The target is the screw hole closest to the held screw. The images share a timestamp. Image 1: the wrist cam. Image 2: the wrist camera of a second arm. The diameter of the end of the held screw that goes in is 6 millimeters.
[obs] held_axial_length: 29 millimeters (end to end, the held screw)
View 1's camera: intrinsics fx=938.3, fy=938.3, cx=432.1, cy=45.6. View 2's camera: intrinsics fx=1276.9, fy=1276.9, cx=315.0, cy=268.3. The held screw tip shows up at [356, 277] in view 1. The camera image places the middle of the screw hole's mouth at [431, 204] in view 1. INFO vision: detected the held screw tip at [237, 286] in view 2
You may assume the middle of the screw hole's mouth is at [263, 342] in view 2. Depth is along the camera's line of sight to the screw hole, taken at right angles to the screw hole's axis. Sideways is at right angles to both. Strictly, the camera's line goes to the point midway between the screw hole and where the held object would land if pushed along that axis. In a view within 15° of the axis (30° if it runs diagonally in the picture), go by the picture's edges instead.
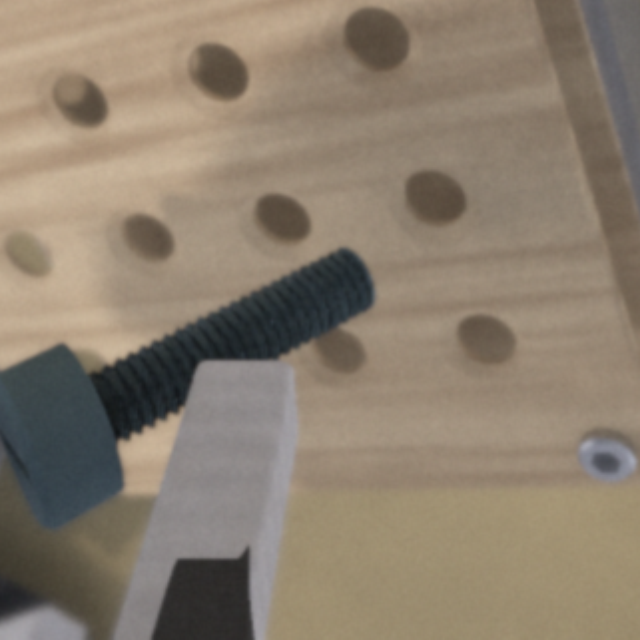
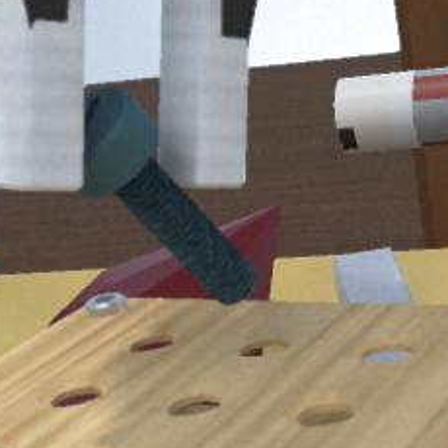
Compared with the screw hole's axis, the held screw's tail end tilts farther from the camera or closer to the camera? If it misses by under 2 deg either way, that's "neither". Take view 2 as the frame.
closer
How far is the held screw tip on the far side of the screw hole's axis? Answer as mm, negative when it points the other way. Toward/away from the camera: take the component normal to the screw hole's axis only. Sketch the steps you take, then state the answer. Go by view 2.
View 2: tip at [237, 286], screw hole at [263, 342]
View 1: tip at [356, 277], screw hole at [431, 204]
Let g be the gap along the axis, d the offset away from view 2's camera, and s the offset to the right in view 2
s ≈ -1.9 mm
In view 2 it looks 7.1 mm out along the axis: 0.94 g + 0.35 d = 7.1
In view 1 it looks 8.4 mm out along the axis: 0.61 g - 0.75 d + 0.25 s = 8.4
Solving: g = 9.2 mm, d = -4.4 mm
=> -4.4
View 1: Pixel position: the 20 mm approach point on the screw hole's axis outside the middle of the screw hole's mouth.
[361, 354]
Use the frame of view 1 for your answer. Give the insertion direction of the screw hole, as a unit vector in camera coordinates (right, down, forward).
[0.26, -0.41, 0.87]
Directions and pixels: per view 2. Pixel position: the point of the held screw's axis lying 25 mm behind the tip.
[107, 148]
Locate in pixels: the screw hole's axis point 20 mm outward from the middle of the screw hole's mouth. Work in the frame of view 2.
[236, 186]
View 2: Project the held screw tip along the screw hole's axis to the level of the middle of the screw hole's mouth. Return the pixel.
[250, 357]
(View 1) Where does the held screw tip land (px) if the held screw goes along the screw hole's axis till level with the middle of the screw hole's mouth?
[388, 217]
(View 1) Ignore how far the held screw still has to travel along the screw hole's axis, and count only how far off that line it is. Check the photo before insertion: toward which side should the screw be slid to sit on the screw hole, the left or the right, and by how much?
The right, 3.0 mm
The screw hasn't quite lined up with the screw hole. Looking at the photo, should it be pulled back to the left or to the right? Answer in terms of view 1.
It should be pulled back to the right.
